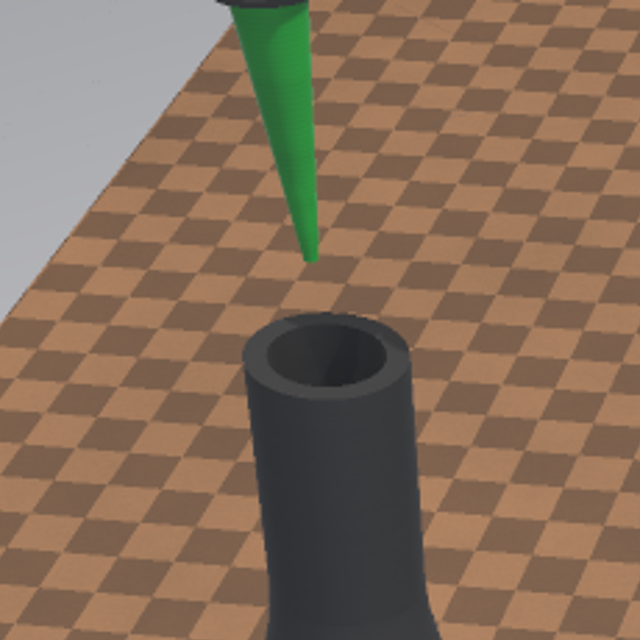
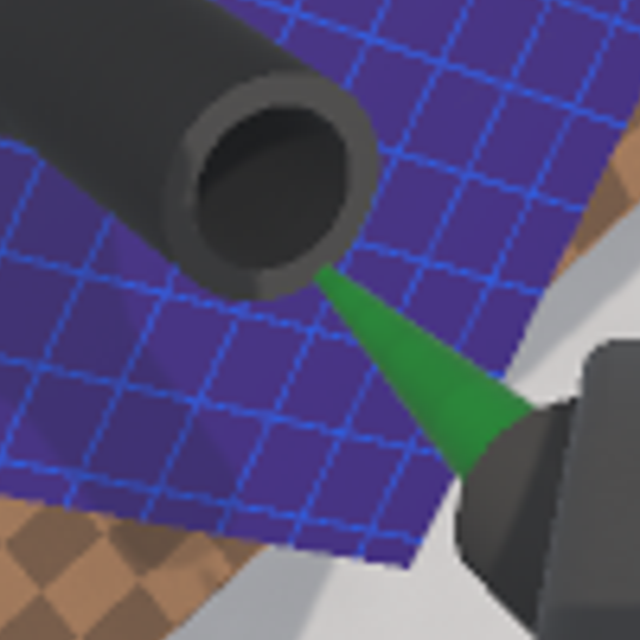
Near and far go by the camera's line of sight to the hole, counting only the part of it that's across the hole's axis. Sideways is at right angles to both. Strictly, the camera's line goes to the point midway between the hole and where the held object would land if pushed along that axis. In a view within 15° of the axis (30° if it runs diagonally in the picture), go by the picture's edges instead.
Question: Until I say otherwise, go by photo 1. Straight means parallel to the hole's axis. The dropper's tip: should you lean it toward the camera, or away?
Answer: away

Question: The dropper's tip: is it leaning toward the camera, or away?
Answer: toward

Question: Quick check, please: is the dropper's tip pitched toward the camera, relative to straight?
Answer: Yes

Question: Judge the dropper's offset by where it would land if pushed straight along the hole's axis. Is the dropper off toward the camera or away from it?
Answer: away

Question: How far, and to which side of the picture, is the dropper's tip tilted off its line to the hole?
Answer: 4° to the right

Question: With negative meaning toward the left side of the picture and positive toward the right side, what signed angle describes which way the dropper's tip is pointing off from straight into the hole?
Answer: +4°
